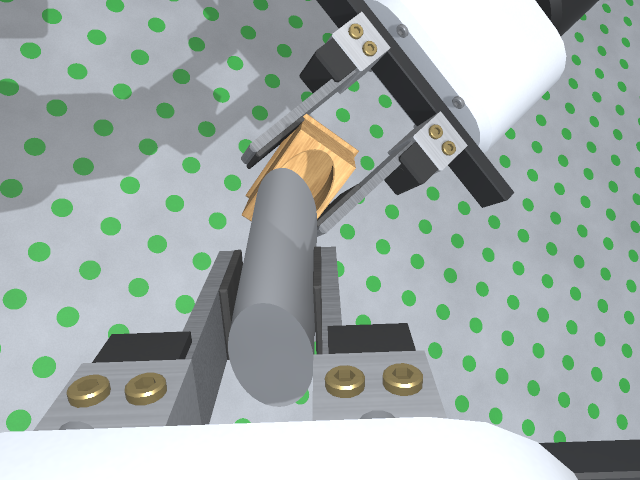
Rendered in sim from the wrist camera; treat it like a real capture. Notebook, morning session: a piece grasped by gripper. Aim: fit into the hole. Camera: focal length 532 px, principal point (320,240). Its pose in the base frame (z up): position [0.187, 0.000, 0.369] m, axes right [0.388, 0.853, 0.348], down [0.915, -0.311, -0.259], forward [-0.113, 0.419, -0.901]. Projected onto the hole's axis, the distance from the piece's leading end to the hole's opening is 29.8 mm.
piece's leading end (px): (286,216)
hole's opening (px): (297,192)
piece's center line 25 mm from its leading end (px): (280,271)
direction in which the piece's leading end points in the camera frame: [0.01, -0.59, 0.81]
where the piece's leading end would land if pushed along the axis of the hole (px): (293,186)
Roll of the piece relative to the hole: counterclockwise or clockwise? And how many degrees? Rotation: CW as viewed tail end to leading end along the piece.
39° counterclockwise
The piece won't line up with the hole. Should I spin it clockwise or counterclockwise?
Spin it 39° clockwise.
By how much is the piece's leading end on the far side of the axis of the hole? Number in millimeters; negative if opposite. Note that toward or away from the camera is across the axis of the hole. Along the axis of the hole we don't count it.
-2.0
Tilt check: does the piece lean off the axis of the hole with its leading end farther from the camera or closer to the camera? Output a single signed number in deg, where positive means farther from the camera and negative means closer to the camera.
-13
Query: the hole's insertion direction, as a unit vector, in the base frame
[-0.45, 0.52, -0.72]
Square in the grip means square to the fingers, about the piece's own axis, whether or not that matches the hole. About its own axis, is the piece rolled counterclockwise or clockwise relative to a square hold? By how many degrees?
1° counterclockwise
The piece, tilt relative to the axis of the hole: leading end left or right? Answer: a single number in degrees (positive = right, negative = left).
-4
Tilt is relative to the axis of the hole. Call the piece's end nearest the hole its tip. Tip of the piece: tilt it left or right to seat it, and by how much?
Right by 4°
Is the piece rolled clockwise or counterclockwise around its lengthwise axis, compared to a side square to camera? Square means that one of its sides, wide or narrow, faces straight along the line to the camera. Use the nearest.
counterclockwise
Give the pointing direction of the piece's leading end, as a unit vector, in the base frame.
[-0.63, 0.53, -0.57]
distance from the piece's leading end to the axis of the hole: 2.7 mm
